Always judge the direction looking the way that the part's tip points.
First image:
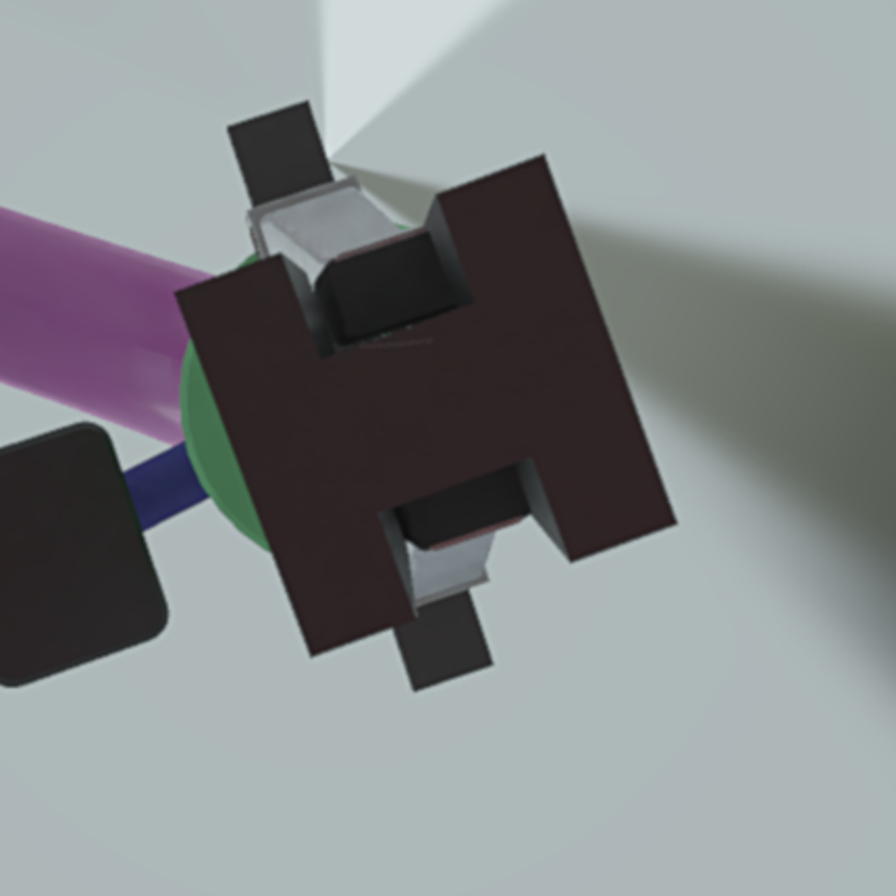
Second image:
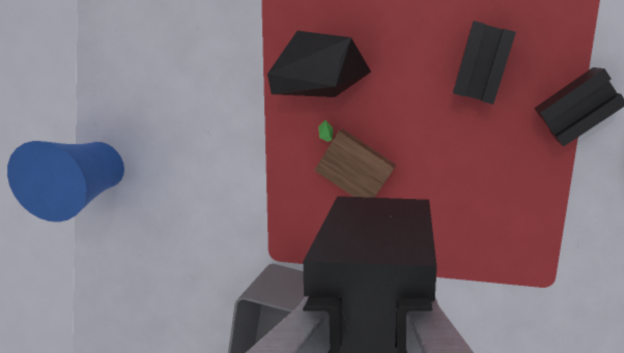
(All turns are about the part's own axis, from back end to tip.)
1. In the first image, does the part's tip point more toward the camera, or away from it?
Toward

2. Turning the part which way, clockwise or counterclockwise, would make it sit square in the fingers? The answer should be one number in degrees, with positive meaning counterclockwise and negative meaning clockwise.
2.0

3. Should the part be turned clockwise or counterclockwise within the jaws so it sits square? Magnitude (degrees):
2.0° counterclockwise
